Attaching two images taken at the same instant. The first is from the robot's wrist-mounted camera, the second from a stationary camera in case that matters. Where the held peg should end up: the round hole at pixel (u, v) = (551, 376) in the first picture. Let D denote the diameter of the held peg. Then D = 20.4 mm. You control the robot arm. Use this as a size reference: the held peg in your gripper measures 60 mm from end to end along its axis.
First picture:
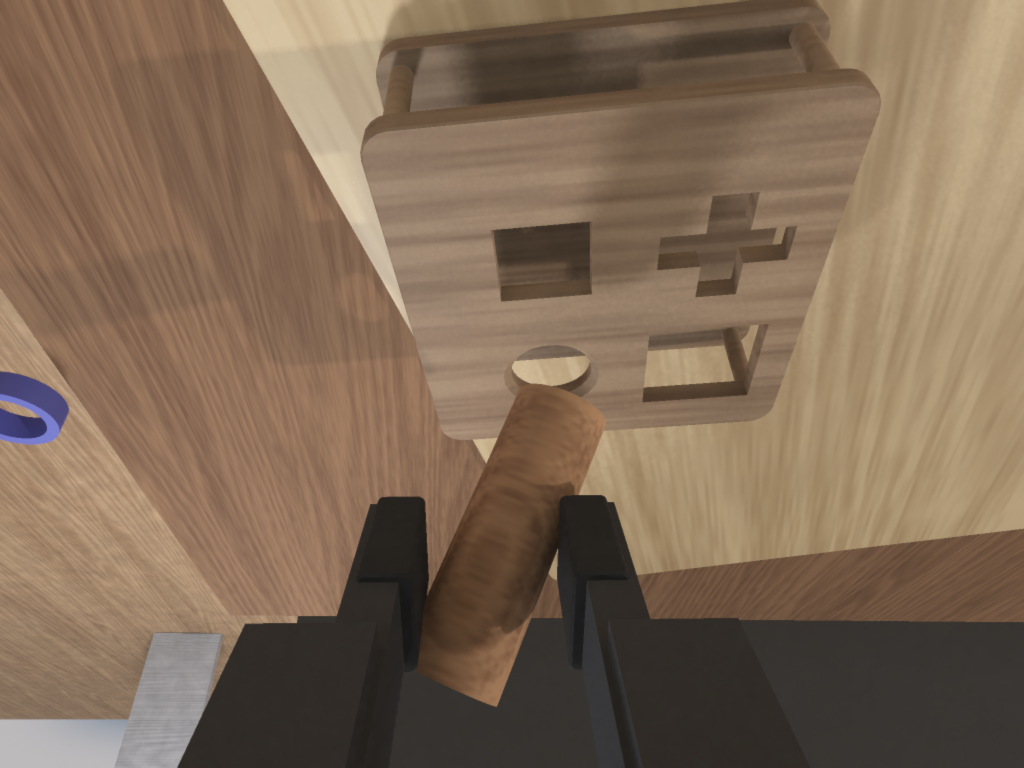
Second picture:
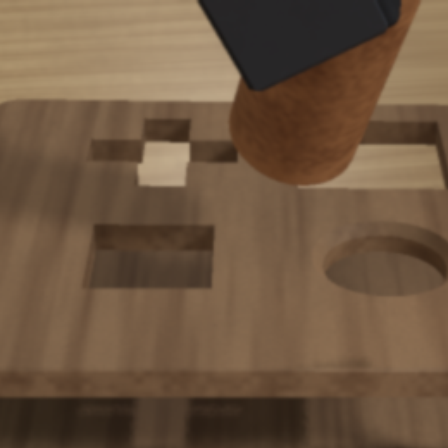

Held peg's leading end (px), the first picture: [561, 408]
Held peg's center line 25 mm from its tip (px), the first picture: [518, 512]
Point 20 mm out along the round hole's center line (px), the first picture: [556, 442]
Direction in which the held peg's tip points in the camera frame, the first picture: [0.39, -0.85, 0.35]
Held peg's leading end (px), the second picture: [293, 132]
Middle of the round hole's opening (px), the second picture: [385, 257]
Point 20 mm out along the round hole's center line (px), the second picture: [392, 146]
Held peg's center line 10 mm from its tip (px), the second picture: [308, 90]
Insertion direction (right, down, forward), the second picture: [-0.04, 0.80, 0.60]
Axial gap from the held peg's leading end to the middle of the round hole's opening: 21.4 mm
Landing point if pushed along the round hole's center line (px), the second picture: [291, 251]
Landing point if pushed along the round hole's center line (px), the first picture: [555, 335]
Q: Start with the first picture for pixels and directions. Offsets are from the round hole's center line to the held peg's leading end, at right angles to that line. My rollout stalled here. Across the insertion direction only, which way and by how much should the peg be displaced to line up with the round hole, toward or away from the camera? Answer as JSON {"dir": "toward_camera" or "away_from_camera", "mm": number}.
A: {"dir": "away_from_camera", "mm": 15.5}
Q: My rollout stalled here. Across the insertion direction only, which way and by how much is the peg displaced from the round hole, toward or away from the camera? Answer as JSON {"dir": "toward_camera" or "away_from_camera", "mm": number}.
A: {"dir": "toward_camera", "mm": 15.5}
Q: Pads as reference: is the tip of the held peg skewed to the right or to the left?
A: Right
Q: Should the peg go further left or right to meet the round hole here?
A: left
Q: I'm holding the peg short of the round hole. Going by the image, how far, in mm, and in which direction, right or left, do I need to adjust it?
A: 1.8 mm, left
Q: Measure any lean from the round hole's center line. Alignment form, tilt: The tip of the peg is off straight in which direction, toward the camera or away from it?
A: The tip is off straight by 13° toward the camera.
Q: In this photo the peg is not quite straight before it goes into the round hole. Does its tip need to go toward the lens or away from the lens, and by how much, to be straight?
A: Away from the lens, 13°
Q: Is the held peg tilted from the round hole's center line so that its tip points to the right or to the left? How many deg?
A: Right, 25°
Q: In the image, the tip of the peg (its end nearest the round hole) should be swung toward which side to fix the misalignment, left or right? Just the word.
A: left
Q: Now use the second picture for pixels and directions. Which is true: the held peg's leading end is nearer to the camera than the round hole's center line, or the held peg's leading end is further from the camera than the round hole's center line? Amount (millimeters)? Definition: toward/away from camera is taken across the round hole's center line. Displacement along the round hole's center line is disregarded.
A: Further, 0.7 mm
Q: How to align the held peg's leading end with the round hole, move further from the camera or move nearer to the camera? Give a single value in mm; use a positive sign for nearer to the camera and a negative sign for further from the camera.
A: 0.7
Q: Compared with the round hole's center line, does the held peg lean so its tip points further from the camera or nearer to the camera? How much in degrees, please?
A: Further, 25°
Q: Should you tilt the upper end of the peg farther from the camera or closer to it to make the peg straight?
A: farther
